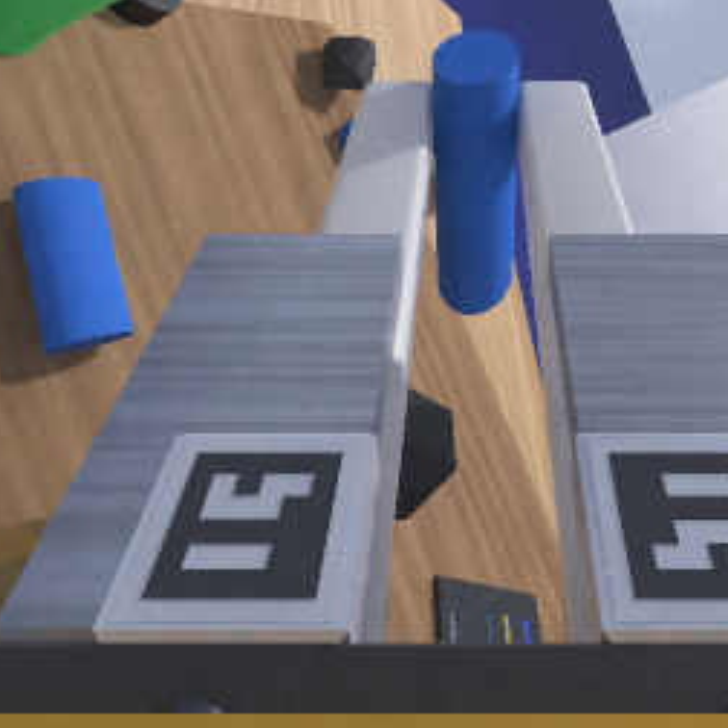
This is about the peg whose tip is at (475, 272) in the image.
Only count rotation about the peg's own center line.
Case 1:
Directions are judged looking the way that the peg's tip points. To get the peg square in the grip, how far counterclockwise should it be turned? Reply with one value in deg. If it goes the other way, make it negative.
6.8
